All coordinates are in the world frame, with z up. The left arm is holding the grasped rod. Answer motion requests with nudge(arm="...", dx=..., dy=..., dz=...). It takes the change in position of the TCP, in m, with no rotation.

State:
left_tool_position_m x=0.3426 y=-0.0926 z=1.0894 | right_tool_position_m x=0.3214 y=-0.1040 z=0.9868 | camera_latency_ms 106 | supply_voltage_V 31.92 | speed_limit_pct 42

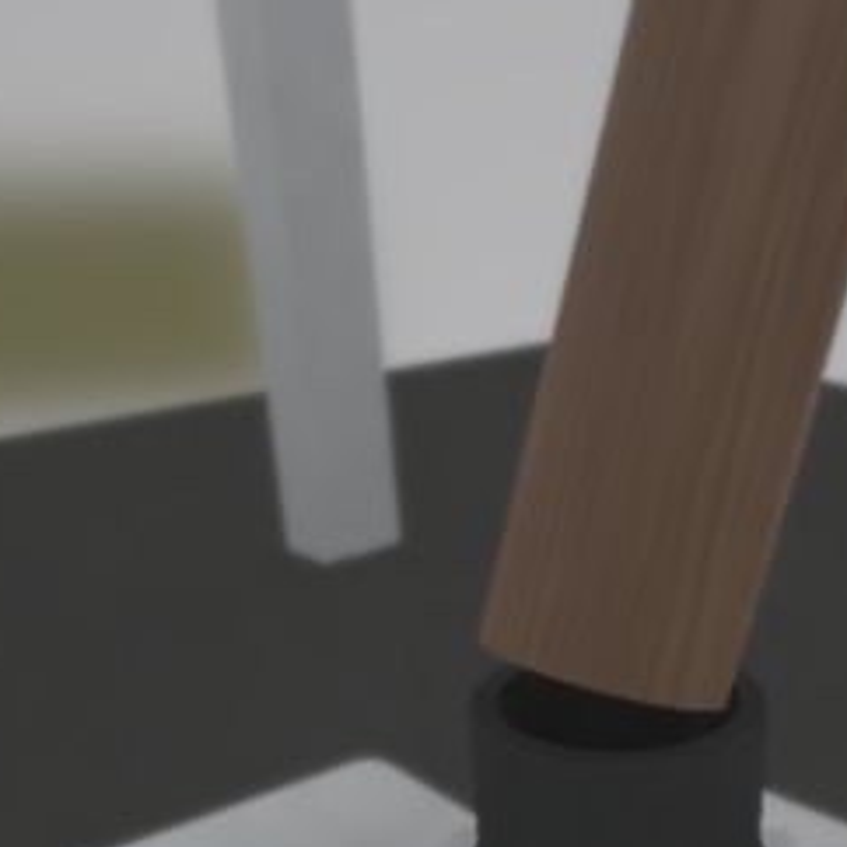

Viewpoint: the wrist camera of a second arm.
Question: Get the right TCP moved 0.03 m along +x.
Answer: nudge(arm="right", dx=0.0300, dy=0.0000, dz=0.0000)
